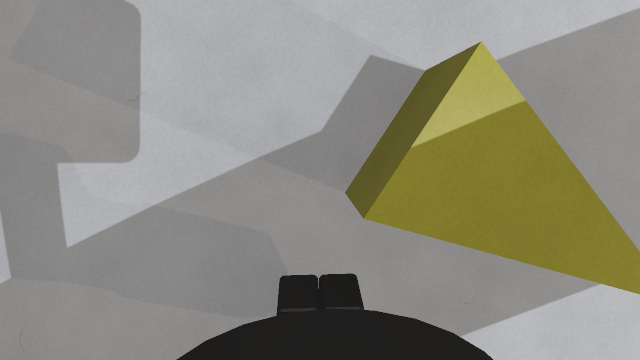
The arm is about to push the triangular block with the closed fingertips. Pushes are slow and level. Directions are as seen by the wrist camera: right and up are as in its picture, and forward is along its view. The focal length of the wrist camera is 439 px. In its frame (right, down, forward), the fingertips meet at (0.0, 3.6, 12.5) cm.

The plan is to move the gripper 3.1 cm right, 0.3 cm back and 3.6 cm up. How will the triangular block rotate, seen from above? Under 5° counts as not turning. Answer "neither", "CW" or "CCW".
CW
